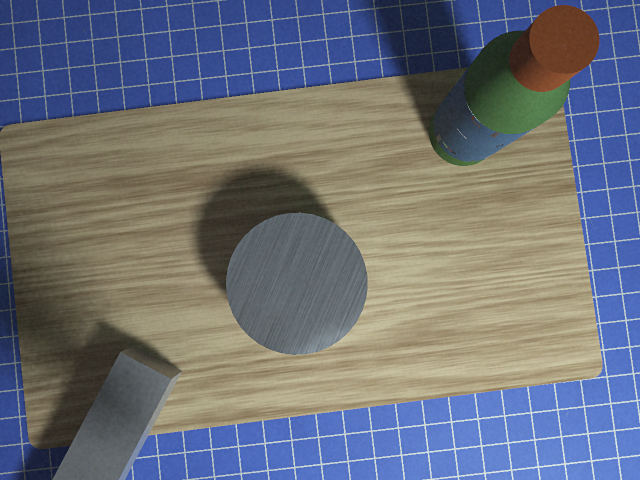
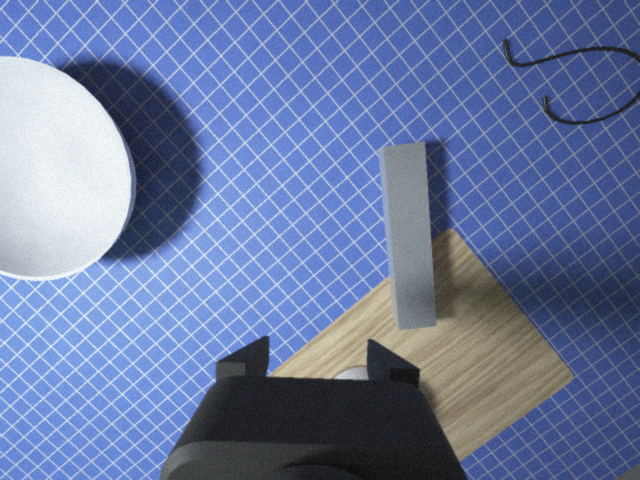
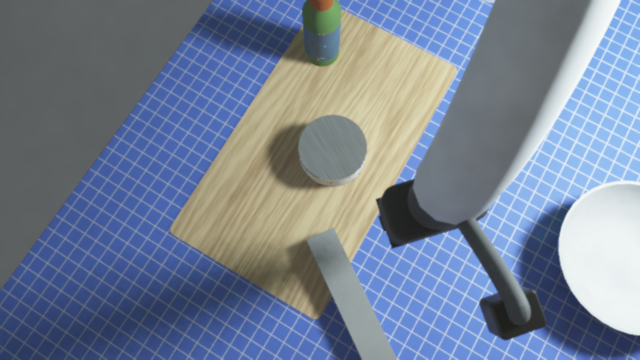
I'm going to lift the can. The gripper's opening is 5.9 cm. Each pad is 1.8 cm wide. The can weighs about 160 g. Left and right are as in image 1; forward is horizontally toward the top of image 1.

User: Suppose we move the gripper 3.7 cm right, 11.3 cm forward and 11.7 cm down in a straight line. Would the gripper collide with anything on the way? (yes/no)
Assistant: yes
